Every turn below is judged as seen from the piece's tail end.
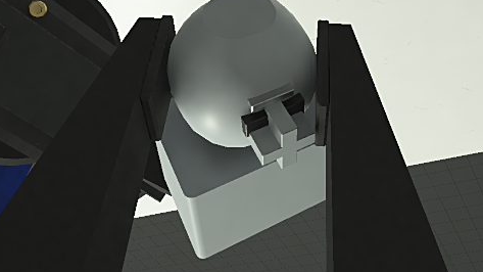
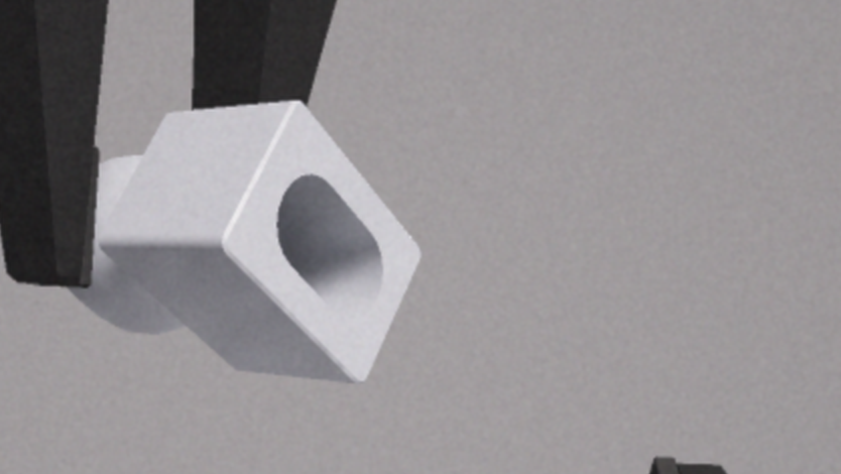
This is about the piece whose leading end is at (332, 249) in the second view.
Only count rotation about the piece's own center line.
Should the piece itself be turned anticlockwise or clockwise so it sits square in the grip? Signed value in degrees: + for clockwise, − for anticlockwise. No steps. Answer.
29.6
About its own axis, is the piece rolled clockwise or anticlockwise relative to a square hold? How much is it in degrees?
29.6° anticlockwise
